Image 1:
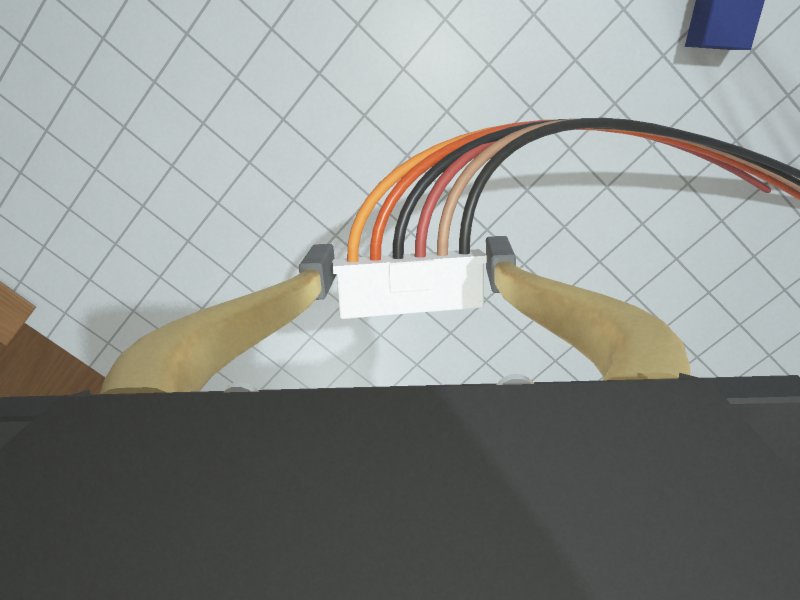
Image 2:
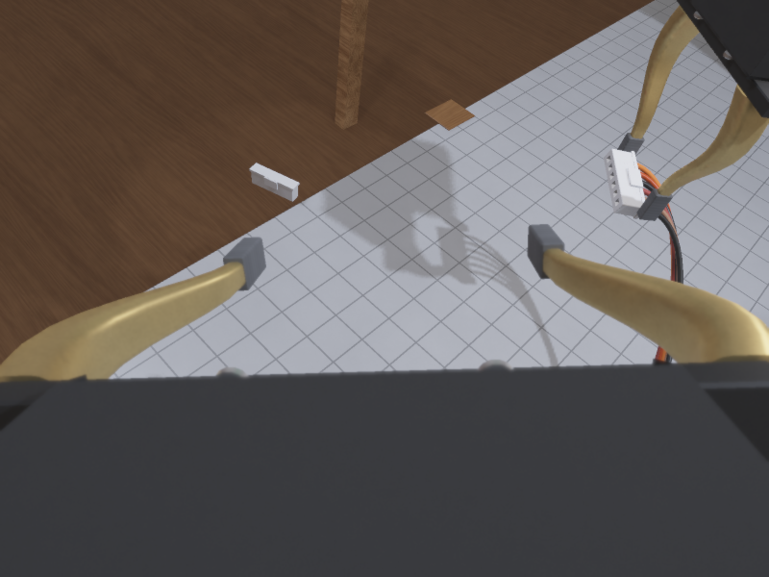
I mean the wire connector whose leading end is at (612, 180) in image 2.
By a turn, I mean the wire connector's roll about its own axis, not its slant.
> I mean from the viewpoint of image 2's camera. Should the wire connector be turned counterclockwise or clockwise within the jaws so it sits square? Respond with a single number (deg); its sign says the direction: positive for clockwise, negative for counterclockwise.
-10.9
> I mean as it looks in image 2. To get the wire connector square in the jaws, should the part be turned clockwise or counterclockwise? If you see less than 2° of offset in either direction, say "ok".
counterclockwise
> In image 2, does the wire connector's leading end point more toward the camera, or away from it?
toward
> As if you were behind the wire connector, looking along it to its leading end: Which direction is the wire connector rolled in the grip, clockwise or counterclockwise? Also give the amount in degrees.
counterclockwise, 10.9°
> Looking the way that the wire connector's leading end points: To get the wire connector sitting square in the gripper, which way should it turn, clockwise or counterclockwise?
clockwise
